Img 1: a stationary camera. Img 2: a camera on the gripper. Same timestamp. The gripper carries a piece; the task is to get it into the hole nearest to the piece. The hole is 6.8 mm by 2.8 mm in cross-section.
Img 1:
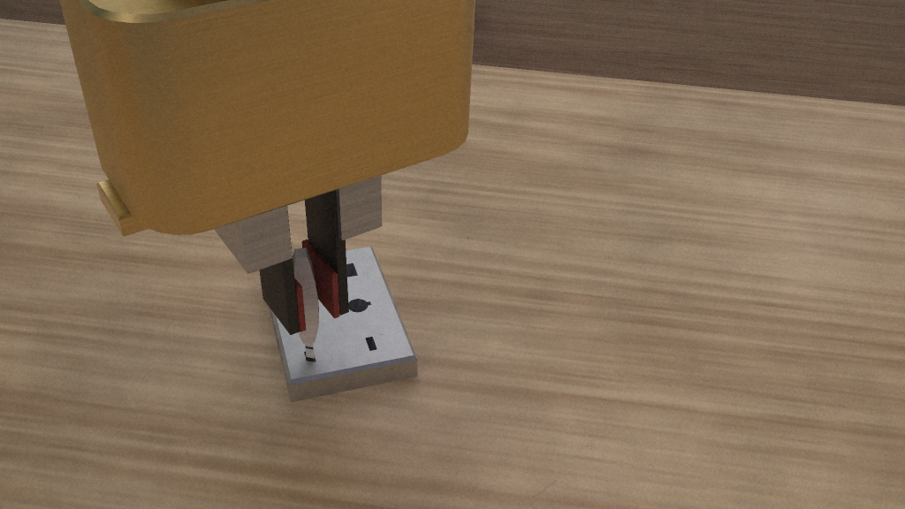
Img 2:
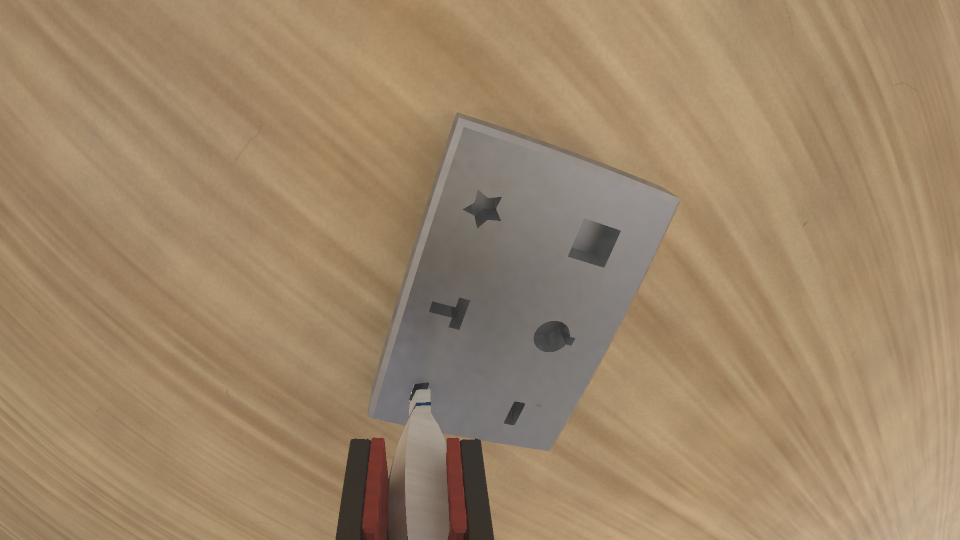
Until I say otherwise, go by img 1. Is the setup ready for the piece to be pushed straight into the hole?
No. Roll the piece 5.5° counterclockwise, as seen from its back end. Then push it straight in.

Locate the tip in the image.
[309, 352]

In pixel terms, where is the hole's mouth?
[309, 355]

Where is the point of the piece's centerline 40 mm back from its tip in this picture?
[301, 256]

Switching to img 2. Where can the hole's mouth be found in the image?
[418, 394]

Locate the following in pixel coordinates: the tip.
[418, 398]

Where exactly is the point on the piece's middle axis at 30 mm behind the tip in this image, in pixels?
[418, 522]

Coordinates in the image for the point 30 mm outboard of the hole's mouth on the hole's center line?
[417, 515]

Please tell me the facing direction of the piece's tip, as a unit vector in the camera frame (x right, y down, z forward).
[-0.09, -0.42, 0.90]

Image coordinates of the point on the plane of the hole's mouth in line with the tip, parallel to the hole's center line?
[418, 394]

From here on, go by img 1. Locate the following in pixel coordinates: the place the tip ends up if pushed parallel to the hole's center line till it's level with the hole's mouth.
[309, 355]
